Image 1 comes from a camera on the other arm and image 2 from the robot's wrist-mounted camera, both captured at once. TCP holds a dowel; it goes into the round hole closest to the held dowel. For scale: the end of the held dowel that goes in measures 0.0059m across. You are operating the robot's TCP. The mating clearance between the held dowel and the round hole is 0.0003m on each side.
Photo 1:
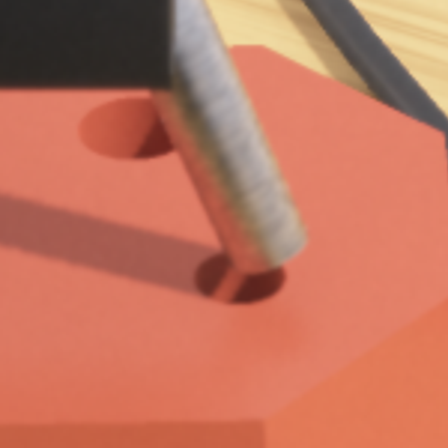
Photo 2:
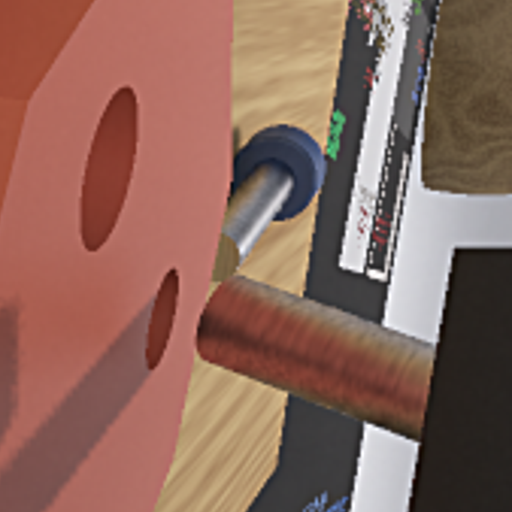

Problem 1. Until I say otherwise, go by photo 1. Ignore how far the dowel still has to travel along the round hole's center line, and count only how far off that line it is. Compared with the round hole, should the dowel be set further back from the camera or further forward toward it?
Further back

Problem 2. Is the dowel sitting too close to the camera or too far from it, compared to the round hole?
Too close

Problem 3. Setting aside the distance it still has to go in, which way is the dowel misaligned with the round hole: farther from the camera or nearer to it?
Nearer

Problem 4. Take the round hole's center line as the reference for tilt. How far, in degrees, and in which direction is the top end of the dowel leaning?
20.7° to the left

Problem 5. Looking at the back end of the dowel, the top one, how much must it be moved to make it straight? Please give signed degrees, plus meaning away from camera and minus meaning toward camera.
-7.5°

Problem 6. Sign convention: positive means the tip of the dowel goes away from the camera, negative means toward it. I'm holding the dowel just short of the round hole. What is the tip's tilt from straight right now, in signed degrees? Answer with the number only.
-7.5

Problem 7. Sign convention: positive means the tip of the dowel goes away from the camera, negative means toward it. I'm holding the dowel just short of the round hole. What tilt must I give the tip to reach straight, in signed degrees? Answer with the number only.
7.5

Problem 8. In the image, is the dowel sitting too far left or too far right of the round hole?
Right
